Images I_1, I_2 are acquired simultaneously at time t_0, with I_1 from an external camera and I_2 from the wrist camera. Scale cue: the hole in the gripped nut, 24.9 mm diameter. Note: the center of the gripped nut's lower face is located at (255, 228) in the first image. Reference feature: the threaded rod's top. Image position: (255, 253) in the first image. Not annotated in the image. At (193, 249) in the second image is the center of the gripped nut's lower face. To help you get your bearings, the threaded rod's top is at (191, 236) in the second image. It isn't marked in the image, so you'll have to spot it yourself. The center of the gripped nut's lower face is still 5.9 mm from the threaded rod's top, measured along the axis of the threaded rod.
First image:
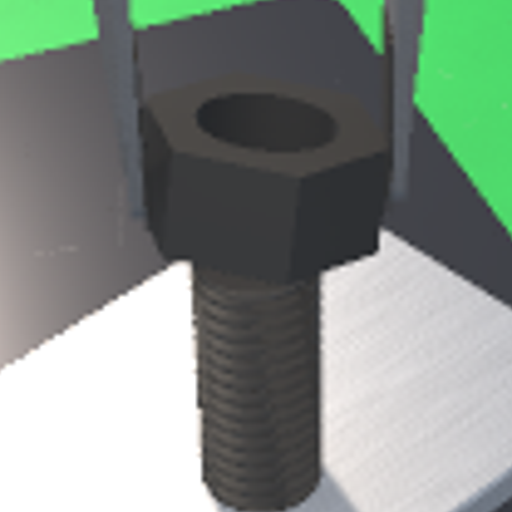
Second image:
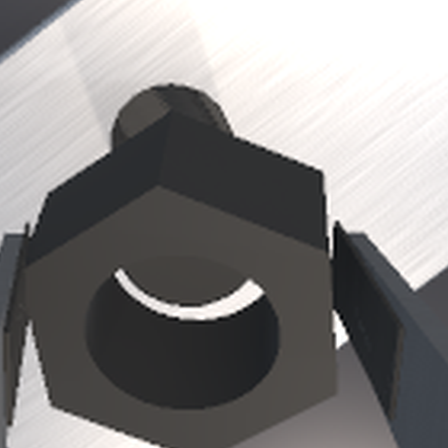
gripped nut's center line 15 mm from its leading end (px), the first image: (264, 150)
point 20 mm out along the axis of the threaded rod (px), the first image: (252, 163)
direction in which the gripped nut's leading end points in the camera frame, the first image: [-0.10, 0.87, 0.48]
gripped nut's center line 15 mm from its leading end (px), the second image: (185, 311)
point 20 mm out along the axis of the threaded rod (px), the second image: (203, 289)
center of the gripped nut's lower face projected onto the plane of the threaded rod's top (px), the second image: (190, 235)
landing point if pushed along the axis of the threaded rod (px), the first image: (256, 254)

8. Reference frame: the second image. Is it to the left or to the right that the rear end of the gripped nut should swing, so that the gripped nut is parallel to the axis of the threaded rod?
right

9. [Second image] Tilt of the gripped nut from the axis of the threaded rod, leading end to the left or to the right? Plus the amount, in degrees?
11° right

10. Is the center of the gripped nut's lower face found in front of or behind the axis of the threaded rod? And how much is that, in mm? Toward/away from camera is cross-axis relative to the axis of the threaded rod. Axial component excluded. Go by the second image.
0 mm

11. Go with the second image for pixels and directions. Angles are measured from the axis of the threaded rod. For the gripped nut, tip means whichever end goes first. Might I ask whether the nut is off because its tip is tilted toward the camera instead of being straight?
Yes

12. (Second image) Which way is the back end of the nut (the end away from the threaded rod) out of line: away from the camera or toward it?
Away from the camera
